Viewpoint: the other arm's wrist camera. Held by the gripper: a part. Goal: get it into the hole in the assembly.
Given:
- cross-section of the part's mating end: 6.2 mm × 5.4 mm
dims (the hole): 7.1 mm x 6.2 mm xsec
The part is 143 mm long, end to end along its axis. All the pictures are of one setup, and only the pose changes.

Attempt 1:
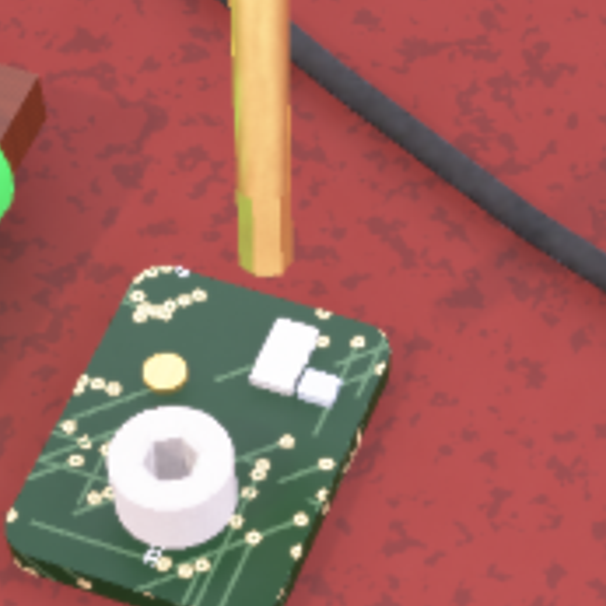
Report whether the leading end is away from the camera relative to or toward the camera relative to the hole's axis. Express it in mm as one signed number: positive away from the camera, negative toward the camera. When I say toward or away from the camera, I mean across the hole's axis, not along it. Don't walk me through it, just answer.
15.9

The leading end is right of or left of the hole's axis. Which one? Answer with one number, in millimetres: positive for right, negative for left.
13.7

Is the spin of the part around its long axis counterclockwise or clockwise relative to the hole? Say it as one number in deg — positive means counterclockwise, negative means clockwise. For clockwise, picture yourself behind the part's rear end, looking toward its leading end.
-2

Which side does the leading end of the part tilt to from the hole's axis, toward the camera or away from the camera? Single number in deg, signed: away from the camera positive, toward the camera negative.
-20

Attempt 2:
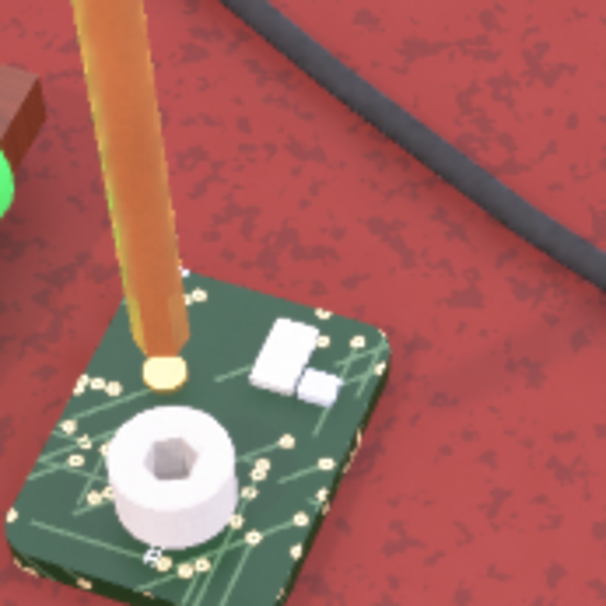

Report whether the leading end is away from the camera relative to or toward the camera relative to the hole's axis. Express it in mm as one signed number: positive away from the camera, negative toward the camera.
-1.3

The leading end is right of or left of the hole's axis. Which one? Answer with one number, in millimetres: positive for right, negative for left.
1.1

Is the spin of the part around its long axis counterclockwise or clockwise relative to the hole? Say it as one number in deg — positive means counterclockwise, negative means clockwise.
-7

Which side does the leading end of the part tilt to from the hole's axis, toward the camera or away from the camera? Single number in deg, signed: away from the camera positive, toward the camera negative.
1

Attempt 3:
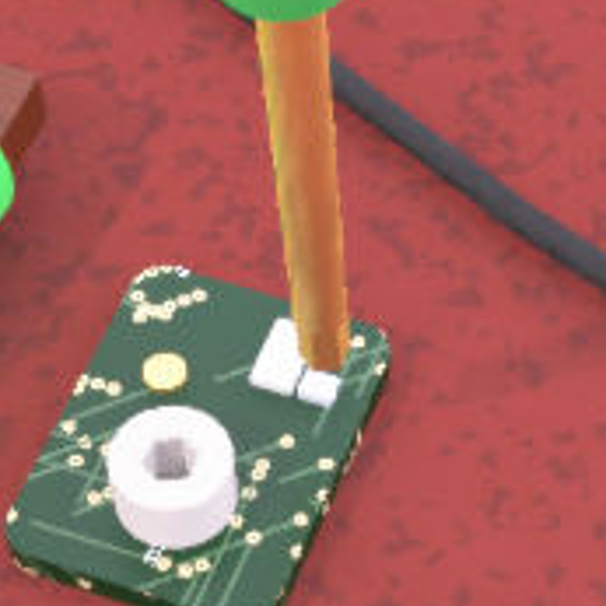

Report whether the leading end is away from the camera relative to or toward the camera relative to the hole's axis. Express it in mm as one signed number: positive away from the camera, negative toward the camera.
7.1

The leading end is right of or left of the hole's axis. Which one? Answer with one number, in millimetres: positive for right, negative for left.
19.3

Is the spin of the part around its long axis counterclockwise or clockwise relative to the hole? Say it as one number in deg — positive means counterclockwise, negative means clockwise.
0

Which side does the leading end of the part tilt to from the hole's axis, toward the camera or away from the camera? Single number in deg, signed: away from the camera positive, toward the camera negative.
11

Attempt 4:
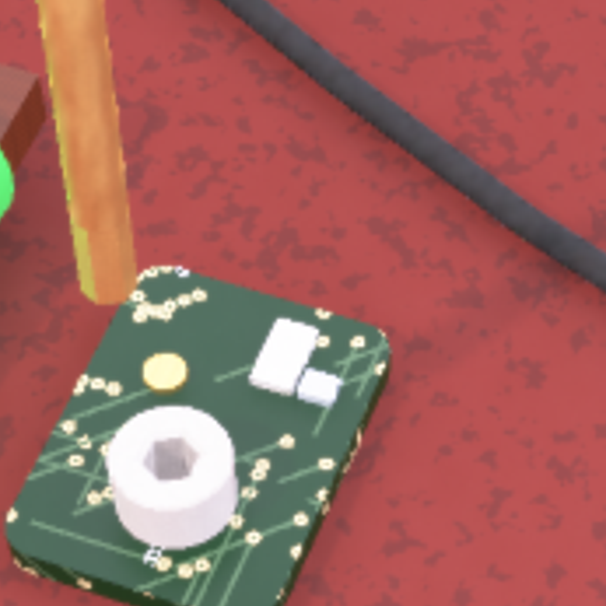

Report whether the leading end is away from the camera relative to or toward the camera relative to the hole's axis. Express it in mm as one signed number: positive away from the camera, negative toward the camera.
2.9

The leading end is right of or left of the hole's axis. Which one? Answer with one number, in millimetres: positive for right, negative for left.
-3.7

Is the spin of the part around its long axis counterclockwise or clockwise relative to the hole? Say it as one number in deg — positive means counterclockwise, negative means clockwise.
-1

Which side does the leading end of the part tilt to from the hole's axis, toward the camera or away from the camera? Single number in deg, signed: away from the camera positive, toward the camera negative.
-12

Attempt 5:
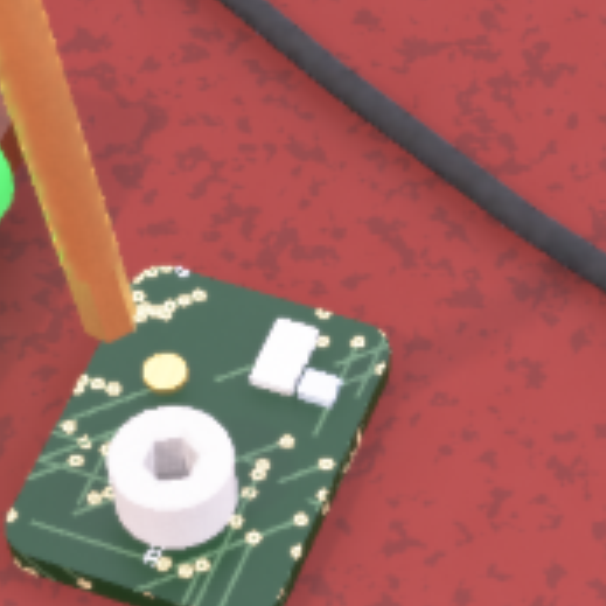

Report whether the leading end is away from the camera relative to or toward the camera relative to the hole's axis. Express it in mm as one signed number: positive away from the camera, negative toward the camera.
1.9

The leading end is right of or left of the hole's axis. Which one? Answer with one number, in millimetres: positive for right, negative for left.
-4.1

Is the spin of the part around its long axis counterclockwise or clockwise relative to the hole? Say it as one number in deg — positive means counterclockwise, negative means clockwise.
18

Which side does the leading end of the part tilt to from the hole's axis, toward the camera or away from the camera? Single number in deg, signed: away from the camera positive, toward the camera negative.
-3

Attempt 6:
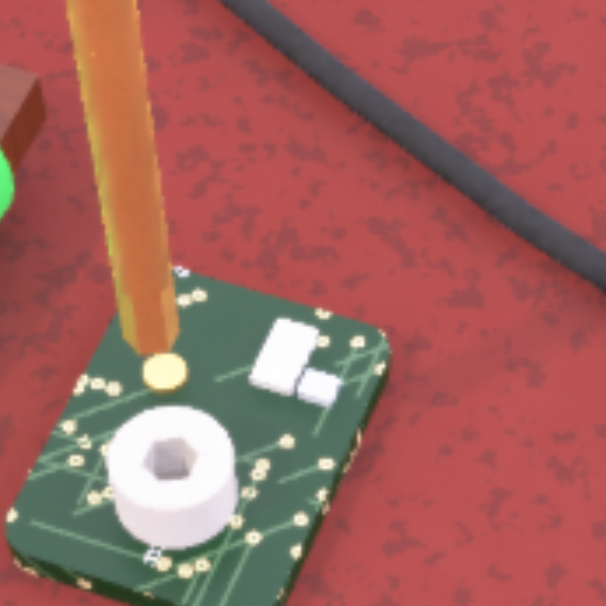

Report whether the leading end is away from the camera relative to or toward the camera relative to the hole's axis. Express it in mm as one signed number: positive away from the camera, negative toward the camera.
0.0

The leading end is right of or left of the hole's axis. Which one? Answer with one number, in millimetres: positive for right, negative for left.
0.0

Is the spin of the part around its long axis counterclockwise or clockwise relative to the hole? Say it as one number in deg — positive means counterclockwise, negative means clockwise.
0

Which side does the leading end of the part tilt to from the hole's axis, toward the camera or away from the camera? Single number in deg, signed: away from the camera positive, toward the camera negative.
0

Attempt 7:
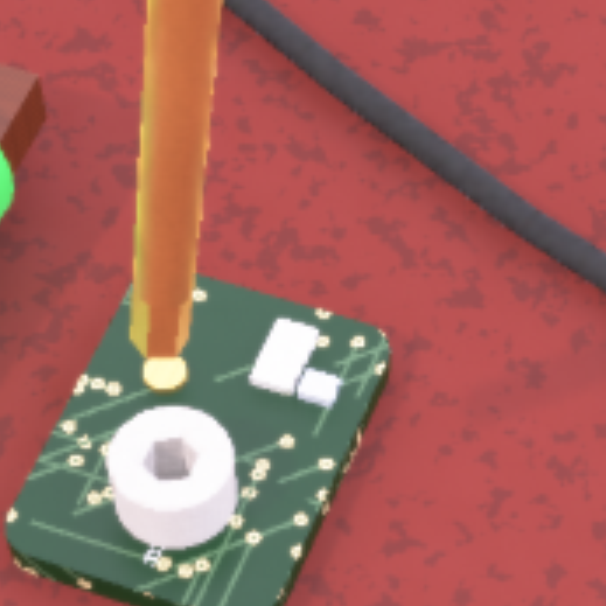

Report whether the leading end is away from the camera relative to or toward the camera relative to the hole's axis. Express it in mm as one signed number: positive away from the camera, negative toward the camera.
-5.8

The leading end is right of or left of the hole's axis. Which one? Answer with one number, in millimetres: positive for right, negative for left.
0.7

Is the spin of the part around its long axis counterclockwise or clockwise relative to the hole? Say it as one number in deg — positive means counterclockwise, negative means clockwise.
-4

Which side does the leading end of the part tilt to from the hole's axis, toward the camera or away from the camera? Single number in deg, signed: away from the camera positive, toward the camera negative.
6

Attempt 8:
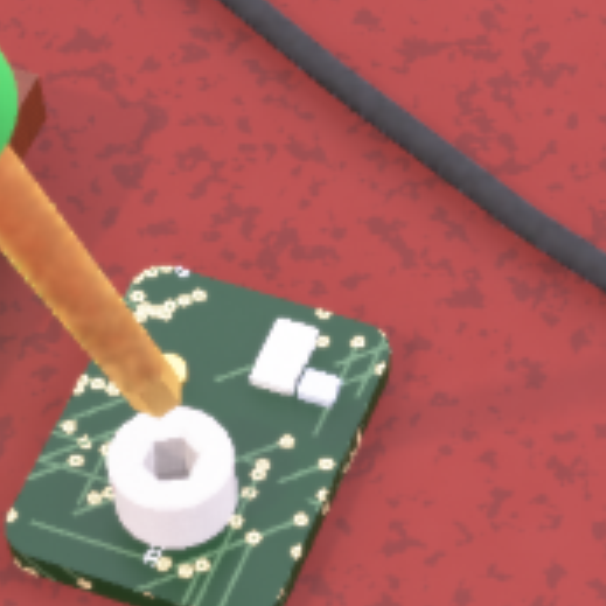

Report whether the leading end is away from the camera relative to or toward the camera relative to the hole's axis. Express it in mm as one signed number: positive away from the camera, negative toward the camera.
-1.7

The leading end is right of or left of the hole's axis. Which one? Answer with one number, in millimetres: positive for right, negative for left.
-0.3

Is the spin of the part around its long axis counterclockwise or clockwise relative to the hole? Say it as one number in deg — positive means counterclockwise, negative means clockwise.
22

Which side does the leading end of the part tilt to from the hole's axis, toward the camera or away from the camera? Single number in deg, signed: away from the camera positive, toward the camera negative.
18
